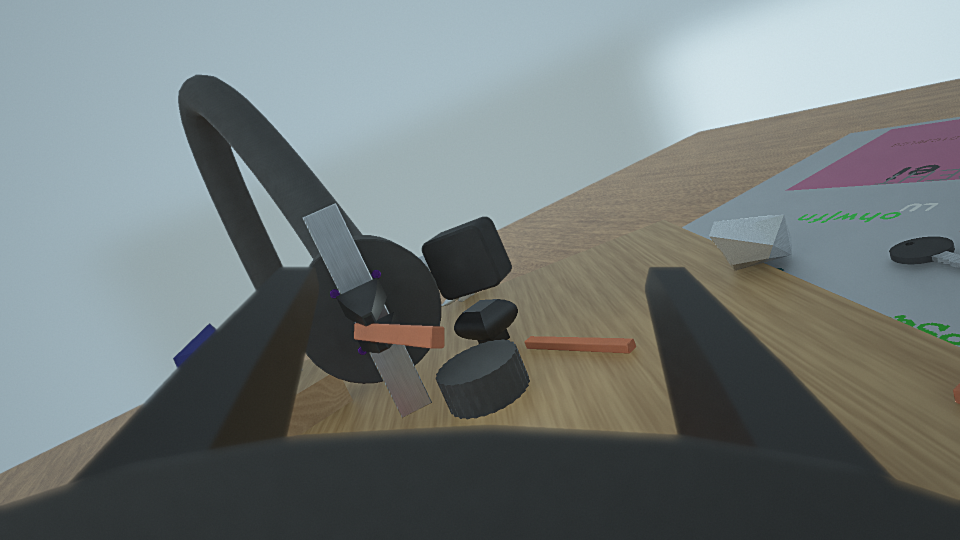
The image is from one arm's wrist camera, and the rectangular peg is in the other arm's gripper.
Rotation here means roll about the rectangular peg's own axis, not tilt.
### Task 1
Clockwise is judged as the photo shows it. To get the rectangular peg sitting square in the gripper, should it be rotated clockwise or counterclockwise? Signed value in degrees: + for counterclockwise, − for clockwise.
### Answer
+29.1
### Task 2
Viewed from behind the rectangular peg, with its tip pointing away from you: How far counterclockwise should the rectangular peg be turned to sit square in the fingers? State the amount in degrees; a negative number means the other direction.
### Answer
-29.1
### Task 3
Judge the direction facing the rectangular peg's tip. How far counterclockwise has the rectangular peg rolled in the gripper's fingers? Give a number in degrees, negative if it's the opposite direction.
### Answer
-29.1
